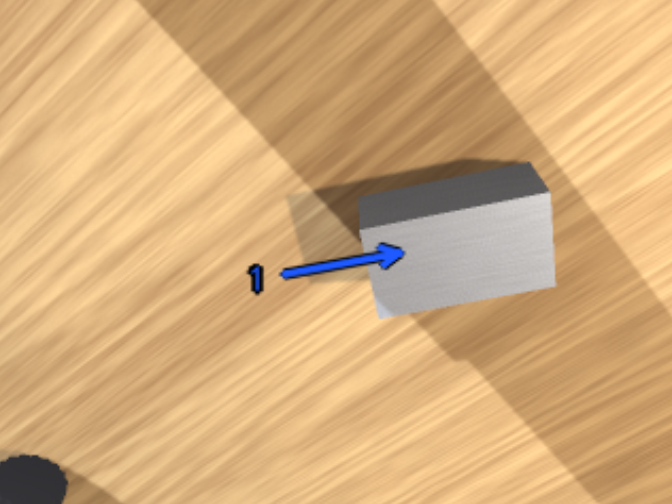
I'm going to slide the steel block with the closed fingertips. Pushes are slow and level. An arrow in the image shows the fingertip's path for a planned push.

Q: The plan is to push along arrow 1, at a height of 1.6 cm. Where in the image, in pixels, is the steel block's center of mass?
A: (454, 240)

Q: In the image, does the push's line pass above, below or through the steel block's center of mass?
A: Through it

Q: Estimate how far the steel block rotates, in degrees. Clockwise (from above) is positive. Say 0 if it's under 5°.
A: 0
